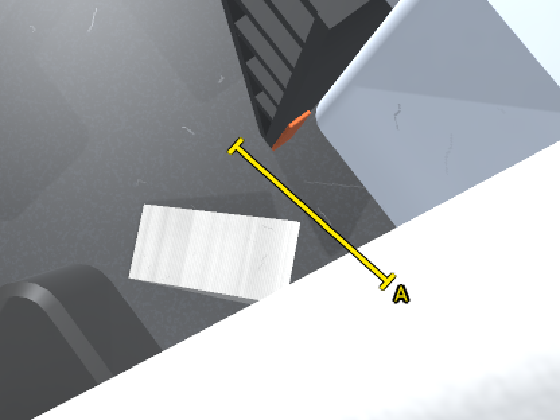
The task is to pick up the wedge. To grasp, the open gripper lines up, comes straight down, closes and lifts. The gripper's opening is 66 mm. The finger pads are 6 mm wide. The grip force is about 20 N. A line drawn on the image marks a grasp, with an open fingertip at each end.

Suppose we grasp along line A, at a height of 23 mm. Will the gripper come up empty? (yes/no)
yes
